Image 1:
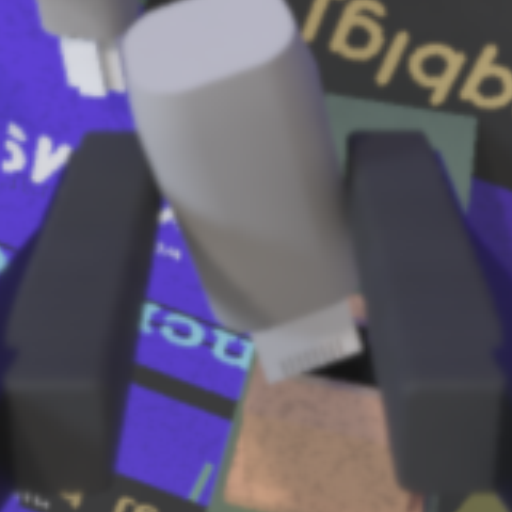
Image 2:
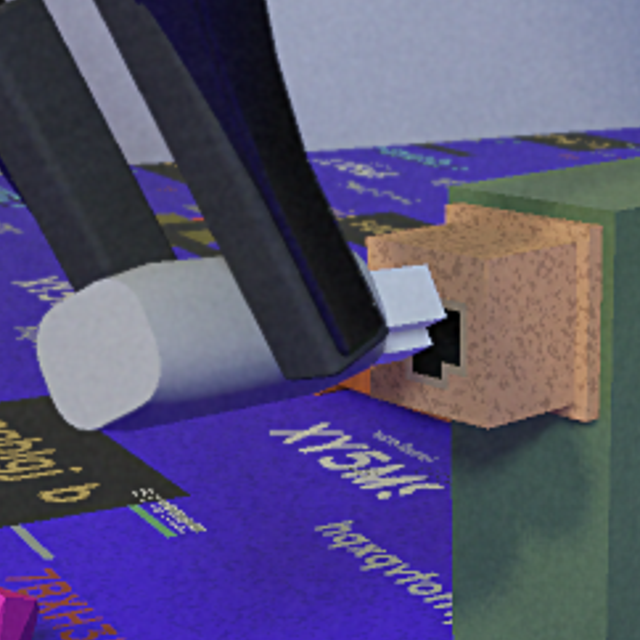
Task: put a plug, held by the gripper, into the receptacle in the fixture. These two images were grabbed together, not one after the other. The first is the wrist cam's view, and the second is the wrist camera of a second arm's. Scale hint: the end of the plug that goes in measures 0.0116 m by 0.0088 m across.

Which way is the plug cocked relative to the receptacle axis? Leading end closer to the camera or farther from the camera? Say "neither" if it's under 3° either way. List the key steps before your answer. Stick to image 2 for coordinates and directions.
Leading end at (401, 309)
50 mm back along its center line: (101, 354)
If it were straight, that would be at (37, 386)
The difference has a component of 58.3 px closer to the camera
At about 5.38 px/mm, that's 58.3 / 5.38 = 10.8 mm
Its back end leans asin(10.8 / 50) = 12° that way, so its leading end points farther from the camera
=> Farther

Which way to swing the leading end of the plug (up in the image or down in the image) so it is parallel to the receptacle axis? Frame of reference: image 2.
Up

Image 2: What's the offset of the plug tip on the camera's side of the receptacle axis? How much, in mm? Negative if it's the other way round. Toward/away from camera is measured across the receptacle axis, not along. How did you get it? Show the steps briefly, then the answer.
Image 2: leading end at (401, 309), receptacle at (426, 331)
Image 1: leading end at (307, 345), receptacle at (342, 358)
Let g be the gap along the axis, d the offset away from image 2's camera, and s the offset downward in image 2
s ≈ -3.3 mm
In image 2 it looks 2.3 mm out along the axis: 0.74 g + 0.67 d + 0.01 s = 2.3
In image 1 it looks -4.5 mm across the axis (right is positive): 0.98 d - 0.2 s = -4.5
Solving: g = 7.9 mm, d = -5.3 mm
=> 5.3

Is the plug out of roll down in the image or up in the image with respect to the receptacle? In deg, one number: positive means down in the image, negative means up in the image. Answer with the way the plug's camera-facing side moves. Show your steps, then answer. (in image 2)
Across its leading end, its midline runs from (388, 274) to (414, 343)
Matched to the receptacle, that would run from (403, 271) to (399, 345)
So it's rolled about 29° up in the image
=> -29
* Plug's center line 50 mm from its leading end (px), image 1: (208, 39)
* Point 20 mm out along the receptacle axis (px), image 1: (351, 255)
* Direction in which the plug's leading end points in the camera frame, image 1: [0.21, 0.76, 0.61]
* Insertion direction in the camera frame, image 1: [0.00, 0.81, 0.59]
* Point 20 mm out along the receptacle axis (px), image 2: (303, 359)
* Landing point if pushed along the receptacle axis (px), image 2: (448, 299)
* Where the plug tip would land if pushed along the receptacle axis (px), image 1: (304, 383)
